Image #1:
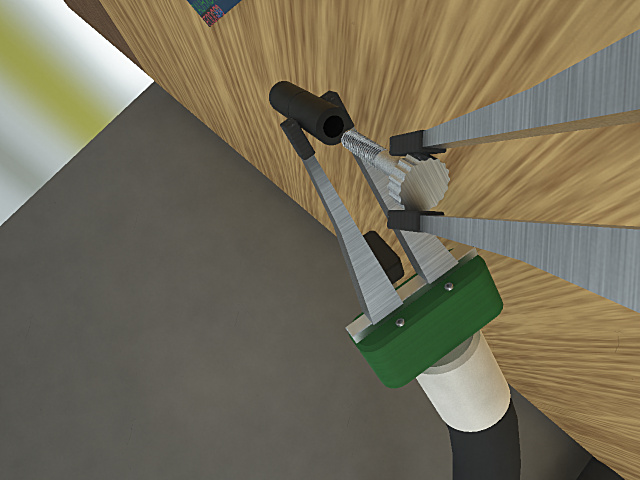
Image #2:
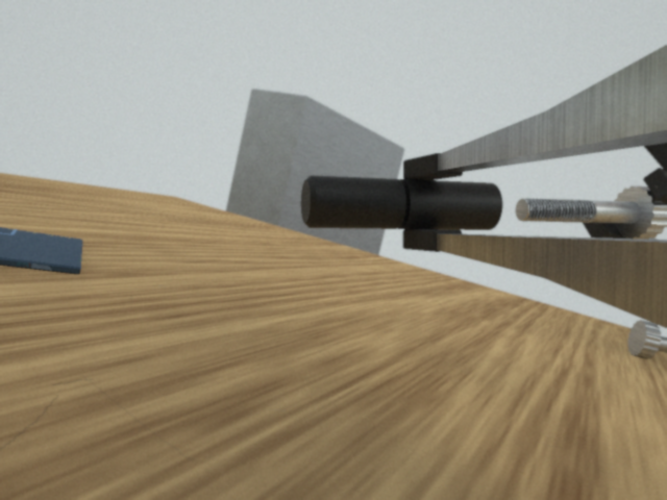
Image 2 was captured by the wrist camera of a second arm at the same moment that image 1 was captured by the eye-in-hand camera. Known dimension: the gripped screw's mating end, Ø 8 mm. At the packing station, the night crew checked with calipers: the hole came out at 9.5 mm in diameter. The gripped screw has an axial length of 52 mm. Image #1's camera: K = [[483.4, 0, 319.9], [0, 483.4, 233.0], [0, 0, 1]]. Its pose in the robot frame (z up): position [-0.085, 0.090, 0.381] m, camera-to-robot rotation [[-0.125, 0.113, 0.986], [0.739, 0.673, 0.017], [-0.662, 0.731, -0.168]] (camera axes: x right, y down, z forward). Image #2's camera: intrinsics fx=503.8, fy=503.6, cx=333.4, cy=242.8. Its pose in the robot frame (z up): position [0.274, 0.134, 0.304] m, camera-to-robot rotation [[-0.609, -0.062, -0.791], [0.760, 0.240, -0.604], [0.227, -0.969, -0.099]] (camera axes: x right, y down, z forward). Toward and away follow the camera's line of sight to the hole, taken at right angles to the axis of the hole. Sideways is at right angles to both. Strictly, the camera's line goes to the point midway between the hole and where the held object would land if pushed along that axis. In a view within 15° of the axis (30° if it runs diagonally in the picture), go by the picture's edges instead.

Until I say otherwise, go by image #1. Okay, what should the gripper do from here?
Move the gripped screw 0.7 mm toward the top of the picture and 3.3 mm to the near side. Then push it straight in.
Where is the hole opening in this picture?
(333, 126)
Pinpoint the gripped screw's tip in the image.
(349, 138)
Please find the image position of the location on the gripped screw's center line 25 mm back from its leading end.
(381, 159)
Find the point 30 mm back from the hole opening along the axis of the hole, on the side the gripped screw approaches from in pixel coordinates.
(367, 147)
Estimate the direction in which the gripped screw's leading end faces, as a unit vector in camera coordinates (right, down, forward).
[-0.41, -0.45, 0.79]
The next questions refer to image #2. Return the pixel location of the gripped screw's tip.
(521, 209)
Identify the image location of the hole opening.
(488, 206)
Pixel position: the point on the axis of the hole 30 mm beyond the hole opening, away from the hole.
(562, 208)
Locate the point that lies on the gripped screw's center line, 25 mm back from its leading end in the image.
(584, 211)
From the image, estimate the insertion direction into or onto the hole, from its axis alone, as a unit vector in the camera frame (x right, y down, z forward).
[-0.96, 0.00, -0.27]
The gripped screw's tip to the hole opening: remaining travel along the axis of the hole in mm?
10.6 mm
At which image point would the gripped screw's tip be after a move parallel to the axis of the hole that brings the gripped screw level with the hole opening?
(494, 209)
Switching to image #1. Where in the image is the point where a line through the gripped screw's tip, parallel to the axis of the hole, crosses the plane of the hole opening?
(338, 131)
